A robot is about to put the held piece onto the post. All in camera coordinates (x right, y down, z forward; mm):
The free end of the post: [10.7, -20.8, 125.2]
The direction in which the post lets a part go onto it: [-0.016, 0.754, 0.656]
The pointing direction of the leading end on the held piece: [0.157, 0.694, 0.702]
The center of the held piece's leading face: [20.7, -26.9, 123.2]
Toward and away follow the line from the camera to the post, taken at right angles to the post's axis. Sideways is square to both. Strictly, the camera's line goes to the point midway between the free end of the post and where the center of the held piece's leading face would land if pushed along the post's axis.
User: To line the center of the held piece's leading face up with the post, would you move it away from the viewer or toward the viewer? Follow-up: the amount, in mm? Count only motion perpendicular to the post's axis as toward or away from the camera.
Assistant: toward, 4.0 mm
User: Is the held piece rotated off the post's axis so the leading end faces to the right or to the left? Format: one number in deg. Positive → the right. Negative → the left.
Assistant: 9
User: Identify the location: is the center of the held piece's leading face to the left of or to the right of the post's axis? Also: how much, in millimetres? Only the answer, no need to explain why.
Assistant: right, 9.4 mm
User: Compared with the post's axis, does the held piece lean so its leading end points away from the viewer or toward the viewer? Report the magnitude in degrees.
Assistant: away, 6 degrees
